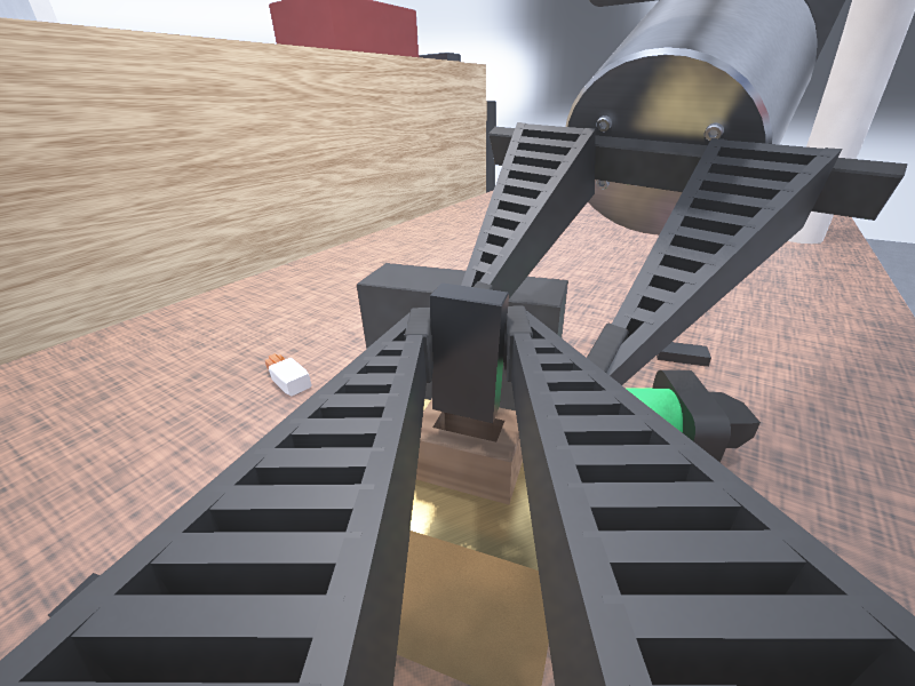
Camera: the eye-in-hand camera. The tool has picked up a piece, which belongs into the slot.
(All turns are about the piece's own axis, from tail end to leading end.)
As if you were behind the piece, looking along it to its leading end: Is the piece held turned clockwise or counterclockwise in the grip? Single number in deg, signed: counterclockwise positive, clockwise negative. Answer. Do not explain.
-18
